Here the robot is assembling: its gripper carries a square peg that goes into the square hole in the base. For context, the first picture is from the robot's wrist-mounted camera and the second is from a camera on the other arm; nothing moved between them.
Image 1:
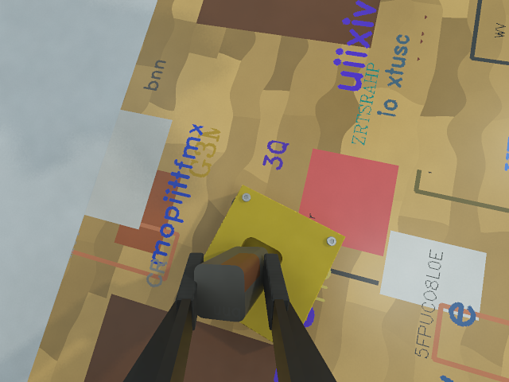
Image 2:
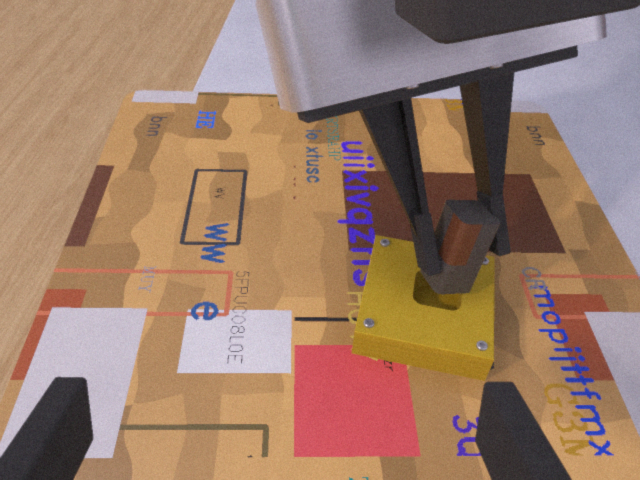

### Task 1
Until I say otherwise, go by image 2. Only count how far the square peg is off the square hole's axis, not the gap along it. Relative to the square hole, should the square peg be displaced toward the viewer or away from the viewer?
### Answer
Toward the viewer
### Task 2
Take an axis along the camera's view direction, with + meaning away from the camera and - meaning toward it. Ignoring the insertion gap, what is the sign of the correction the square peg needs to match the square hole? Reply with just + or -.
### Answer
-
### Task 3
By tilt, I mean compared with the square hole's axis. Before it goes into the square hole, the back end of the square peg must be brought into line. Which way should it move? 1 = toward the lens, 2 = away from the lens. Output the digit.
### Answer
1
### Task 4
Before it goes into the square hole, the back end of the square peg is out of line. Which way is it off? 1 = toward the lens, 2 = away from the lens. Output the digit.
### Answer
2
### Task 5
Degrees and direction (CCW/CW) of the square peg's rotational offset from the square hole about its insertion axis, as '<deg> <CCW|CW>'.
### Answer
28 CCW
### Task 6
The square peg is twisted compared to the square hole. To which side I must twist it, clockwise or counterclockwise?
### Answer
Clockwise
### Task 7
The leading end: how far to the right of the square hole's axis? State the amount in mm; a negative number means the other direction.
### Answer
2.1
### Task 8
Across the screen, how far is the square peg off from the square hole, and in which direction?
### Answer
2.1 mm to the right
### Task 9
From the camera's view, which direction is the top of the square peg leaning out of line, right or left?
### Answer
Right
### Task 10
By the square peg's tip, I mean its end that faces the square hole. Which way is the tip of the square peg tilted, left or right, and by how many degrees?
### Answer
Left, 5 degrees
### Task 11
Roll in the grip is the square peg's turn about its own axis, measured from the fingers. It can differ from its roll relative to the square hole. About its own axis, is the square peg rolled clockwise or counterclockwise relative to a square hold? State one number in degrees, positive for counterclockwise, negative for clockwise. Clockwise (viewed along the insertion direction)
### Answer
3
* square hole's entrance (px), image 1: [256, 263]
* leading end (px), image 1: [249, 266]
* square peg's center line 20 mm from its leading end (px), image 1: [235, 277]
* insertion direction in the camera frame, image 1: [0.10, 0.16, 0.98]
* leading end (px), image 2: [445, 280]
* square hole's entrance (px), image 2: [437, 289]
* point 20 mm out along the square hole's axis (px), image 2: [446, 260]
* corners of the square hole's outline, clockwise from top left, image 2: [416, 268], [462, 276], [460, 312], [411, 302]
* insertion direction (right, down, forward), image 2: [-0.05, 0.71, 0.70]
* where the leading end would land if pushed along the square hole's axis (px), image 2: [443, 286]
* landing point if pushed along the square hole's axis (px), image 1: [250, 265]
